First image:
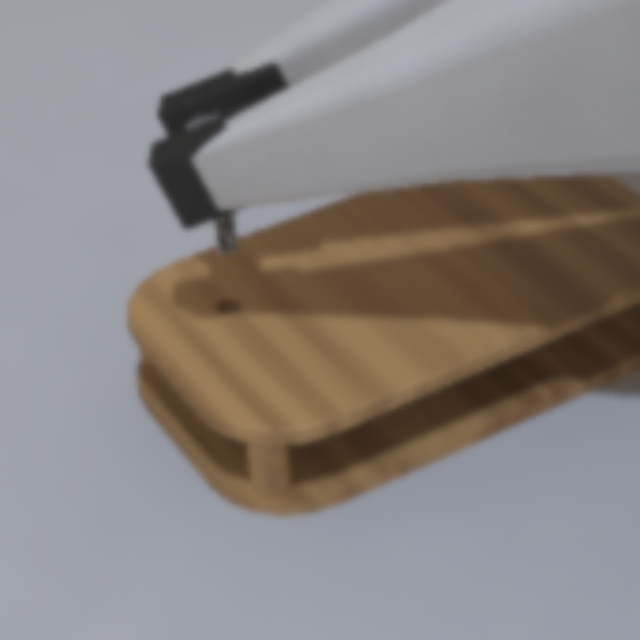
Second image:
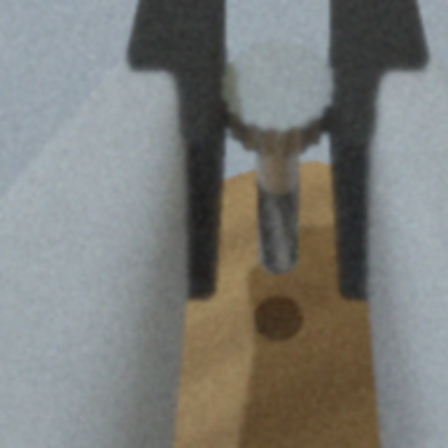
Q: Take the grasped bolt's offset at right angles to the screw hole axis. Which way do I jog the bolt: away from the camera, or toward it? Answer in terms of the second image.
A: away
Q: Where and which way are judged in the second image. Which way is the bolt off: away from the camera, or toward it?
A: toward
